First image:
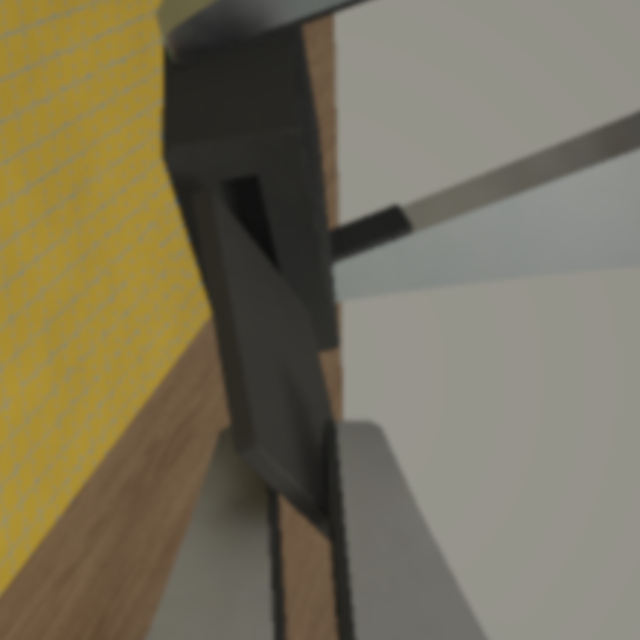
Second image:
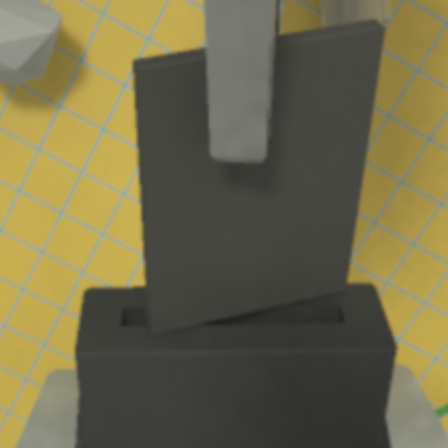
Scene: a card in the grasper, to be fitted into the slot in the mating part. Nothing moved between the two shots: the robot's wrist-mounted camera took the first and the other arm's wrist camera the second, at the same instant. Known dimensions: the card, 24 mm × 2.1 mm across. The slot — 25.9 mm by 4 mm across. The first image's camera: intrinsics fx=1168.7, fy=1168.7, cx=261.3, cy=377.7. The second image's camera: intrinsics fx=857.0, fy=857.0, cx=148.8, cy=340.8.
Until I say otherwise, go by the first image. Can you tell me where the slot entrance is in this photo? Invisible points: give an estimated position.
(259, 261)
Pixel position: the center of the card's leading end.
(254, 256)
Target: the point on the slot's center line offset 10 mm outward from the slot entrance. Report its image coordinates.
(263, 332)
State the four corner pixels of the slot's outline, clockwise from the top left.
(219, 180), (257, 174), (294, 331), (261, 335)
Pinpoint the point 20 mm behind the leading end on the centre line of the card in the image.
(284, 403)
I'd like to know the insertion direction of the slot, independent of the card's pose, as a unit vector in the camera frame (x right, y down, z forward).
[-0.04, -0.80, 0.59]
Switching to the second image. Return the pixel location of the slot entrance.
(231, 315)
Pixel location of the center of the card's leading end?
(248, 307)
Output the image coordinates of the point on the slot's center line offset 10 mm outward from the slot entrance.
(233, 240)
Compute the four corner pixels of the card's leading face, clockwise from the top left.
(147, 324), (338, 280), (346, 291), (152, 335)
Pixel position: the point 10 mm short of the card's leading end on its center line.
(251, 237)
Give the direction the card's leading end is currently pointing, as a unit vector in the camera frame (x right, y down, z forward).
[0.04, 0.73, 0.68]
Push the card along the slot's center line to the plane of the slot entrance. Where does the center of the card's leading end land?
(247, 313)
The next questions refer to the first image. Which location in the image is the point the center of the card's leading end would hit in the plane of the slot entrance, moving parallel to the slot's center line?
(254, 250)
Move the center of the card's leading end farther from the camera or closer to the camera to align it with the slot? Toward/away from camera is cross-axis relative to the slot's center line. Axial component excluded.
farther
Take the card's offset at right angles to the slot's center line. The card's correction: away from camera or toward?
Away from the camera.
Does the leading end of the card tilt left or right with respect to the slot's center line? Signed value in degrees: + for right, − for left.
-7
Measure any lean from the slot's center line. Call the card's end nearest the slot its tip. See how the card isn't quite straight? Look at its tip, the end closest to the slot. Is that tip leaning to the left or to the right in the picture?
Left
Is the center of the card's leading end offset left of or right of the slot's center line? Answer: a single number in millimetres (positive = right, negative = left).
-1
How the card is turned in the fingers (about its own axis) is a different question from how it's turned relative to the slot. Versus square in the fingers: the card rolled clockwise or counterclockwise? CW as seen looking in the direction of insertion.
counterclockwise
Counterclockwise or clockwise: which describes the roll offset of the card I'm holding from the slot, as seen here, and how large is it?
Counterclockwise, 17°.
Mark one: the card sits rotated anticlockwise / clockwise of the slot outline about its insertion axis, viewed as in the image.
anticlockwise
